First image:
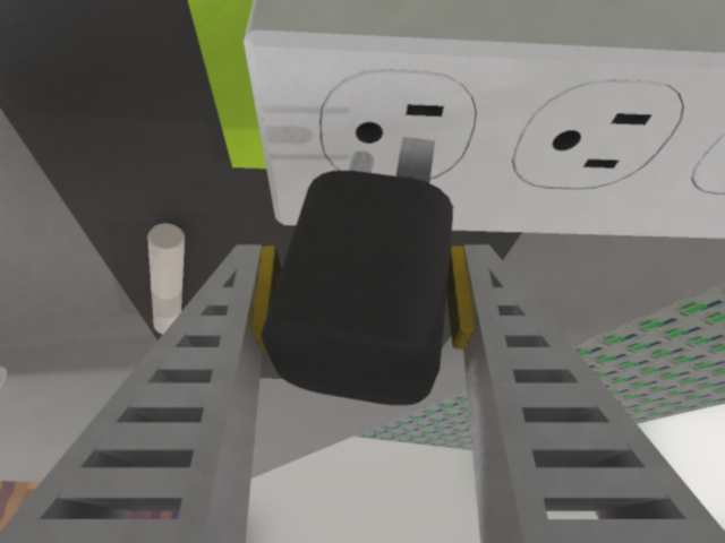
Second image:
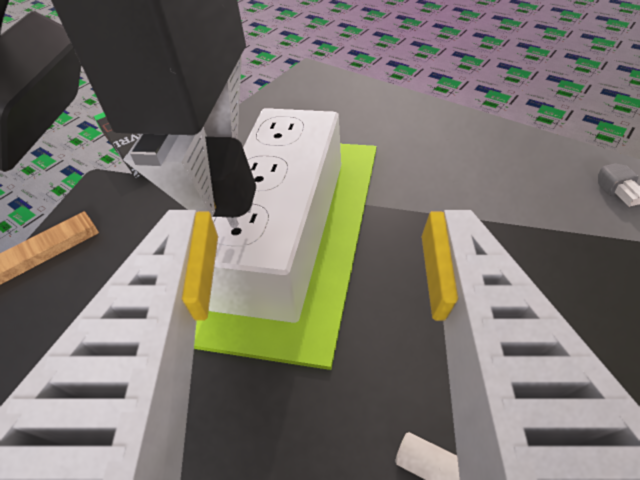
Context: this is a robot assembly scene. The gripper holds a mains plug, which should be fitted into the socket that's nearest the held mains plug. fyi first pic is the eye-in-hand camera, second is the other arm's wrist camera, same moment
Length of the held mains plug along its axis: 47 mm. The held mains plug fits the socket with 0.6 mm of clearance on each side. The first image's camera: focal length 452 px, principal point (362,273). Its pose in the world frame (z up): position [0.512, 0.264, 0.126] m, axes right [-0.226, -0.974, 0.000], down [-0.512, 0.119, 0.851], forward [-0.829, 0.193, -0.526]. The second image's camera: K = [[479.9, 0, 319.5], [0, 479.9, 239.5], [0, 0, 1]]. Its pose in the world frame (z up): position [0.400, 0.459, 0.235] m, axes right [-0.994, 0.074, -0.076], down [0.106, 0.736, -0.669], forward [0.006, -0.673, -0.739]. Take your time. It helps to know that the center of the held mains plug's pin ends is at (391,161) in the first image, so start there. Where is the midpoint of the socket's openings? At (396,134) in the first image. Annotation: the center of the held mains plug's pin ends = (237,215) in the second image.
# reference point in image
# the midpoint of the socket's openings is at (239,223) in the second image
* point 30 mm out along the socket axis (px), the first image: (402,247)
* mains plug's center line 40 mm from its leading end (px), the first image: (356,334)
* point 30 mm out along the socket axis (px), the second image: (227,182)
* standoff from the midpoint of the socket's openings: 7.6 mm
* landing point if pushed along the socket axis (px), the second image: (239,225)
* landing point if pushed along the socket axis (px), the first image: (390,136)
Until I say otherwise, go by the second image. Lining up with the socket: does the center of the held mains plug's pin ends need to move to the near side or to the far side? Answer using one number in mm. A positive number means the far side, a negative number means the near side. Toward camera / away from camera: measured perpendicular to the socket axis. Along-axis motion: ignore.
1.5
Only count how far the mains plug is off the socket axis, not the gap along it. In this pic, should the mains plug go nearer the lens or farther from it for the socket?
Farther
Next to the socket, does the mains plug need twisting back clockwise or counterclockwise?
clockwise
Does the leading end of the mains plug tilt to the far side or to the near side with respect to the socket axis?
far side
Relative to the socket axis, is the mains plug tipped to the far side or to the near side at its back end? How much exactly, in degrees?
near side, 9°
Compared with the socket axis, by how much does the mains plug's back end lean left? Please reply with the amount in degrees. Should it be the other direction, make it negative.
5
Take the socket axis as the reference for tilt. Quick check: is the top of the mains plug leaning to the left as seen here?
Yes.
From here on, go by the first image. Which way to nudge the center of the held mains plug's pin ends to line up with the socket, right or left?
right
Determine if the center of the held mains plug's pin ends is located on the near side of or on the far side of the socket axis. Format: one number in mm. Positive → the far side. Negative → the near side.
0.4
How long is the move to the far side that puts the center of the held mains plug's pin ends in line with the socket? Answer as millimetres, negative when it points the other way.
-0.4
